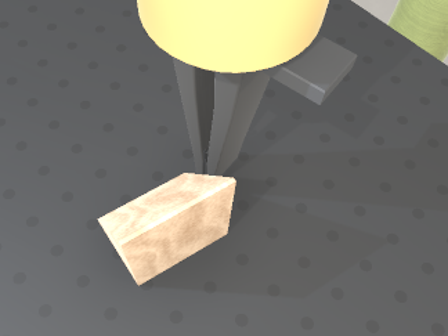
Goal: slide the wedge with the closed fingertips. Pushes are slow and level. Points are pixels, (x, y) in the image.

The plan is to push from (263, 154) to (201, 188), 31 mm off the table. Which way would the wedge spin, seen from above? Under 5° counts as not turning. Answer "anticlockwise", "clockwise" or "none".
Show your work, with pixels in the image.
In the image, it goes mostly left.
The center of mass is at (166, 221). Projected to the push's height, it's at (164, 207).
The push's line passes through the center of mass.
Pushing left, through the center of mass, slides it with almost no turn.
Answer: none
